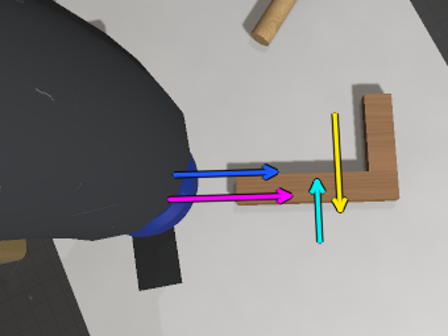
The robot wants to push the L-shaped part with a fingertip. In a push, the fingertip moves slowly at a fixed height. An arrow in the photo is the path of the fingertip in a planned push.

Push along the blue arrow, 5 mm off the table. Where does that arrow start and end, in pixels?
From [174, 175] to [275, 171]

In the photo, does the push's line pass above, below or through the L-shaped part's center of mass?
Through it

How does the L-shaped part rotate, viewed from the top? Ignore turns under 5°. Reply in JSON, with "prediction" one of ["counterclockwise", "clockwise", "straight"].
{"prediction": "straight"}
